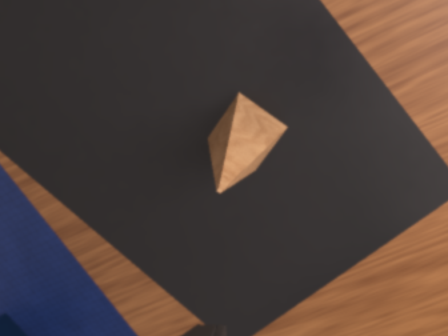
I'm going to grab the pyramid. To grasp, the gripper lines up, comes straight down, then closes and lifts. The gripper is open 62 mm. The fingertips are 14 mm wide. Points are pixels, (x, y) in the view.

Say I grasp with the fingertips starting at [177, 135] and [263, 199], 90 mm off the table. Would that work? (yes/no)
yes
